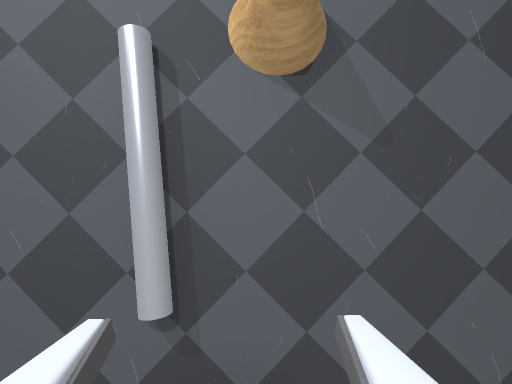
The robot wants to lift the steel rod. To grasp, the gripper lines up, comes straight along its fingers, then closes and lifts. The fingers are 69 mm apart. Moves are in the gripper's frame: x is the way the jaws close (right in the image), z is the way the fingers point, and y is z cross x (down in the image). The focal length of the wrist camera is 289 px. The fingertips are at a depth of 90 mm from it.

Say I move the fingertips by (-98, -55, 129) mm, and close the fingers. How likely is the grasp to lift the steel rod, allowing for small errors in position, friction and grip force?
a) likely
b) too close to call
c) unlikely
c
